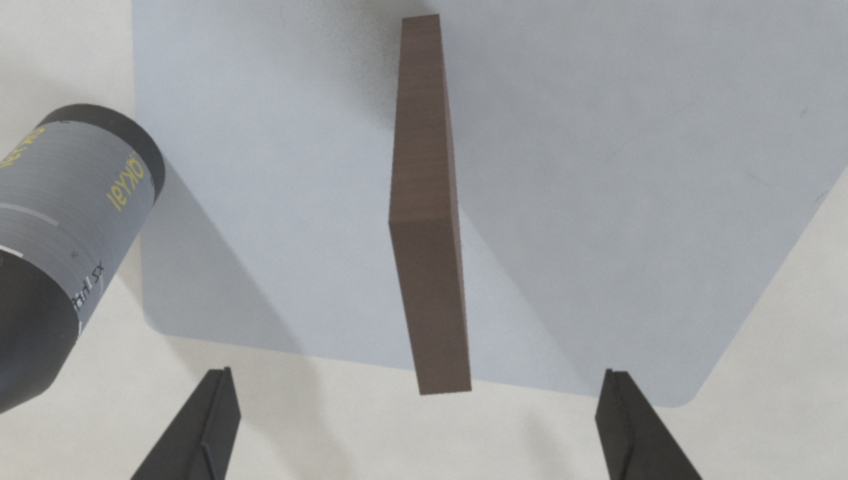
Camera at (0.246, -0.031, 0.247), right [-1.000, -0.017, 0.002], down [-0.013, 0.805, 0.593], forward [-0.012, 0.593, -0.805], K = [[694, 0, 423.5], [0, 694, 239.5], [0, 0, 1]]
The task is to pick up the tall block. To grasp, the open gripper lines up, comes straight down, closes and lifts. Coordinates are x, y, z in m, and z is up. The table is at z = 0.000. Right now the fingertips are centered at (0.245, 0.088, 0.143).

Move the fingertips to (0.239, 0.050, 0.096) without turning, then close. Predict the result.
It's held firmly, and lifts cleanly.

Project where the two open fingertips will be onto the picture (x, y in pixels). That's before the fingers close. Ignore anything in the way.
(278, 140) and (609, 142)

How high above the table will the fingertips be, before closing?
0.096 m
